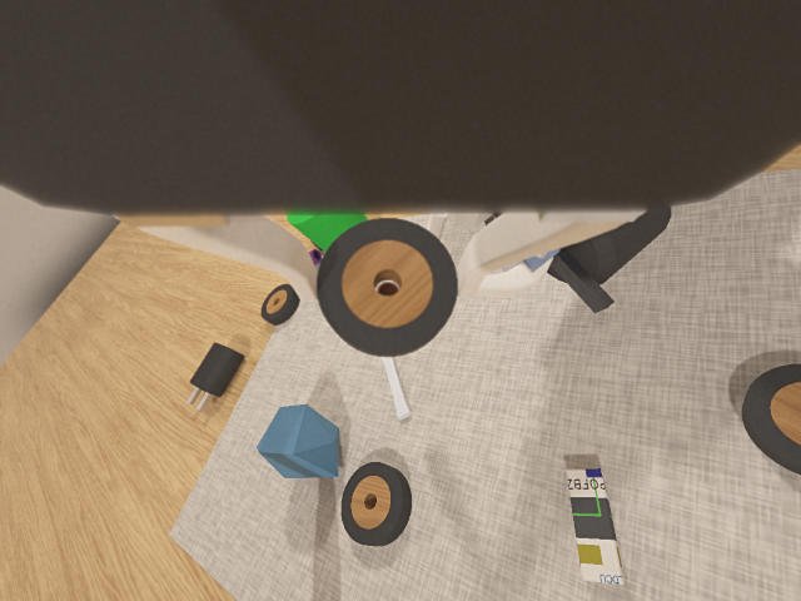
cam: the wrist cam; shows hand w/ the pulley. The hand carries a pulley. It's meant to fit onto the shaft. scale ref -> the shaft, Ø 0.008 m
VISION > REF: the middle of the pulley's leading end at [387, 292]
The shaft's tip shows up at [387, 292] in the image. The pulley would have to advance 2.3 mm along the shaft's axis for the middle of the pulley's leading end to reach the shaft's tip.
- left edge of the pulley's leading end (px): [322, 292]
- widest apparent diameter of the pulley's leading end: 129 px
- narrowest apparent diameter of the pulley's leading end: 124 px
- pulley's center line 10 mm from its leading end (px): [387, 284]
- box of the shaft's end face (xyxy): [378, 282, 397, 301]
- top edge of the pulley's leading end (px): [388, 232]
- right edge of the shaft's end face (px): [397, 292]
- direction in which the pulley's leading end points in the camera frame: [-0.03, 0.24, 0.97]
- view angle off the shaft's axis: 15 deg
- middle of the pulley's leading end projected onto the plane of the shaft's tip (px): [387, 294]
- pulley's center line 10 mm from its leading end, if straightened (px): [387, 284]
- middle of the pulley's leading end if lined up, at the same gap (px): [387, 290]
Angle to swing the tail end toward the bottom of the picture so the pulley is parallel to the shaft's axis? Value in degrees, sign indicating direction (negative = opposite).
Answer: 0
